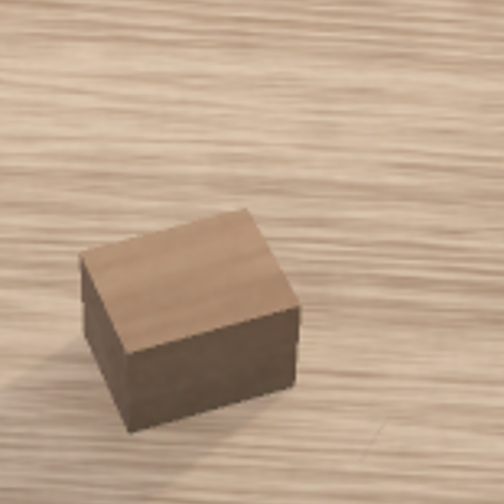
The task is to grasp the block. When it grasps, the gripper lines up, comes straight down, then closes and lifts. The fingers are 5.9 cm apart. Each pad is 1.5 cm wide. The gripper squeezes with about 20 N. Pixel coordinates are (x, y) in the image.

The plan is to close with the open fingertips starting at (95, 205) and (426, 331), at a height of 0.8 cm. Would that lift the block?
No.
